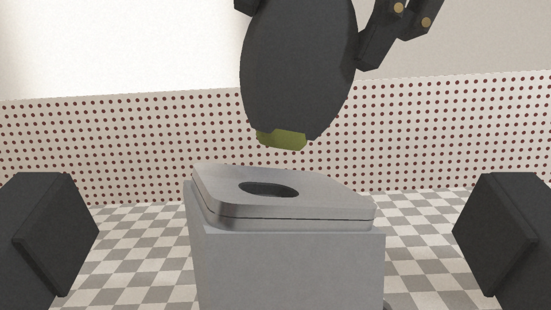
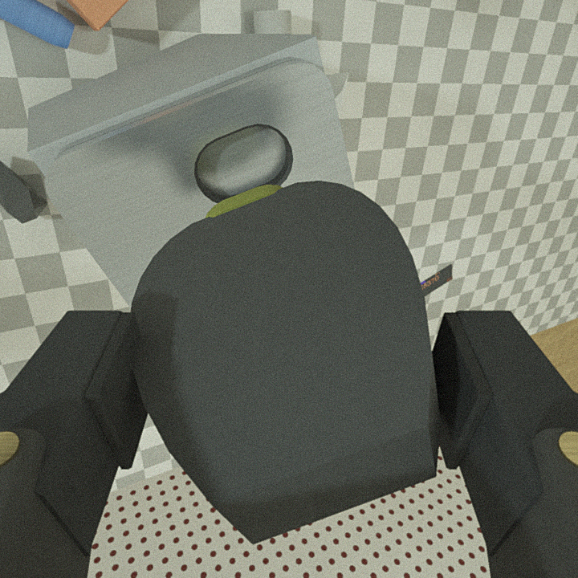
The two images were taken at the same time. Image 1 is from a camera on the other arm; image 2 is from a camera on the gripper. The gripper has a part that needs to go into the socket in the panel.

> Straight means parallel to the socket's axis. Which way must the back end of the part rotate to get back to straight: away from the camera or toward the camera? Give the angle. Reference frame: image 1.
Toward the camera, 2°
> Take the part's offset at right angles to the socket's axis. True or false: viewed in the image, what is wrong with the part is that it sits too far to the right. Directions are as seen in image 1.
True
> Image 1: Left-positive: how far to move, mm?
1.4 mm
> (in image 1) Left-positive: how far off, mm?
-1.4 mm
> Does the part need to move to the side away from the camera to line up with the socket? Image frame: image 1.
No
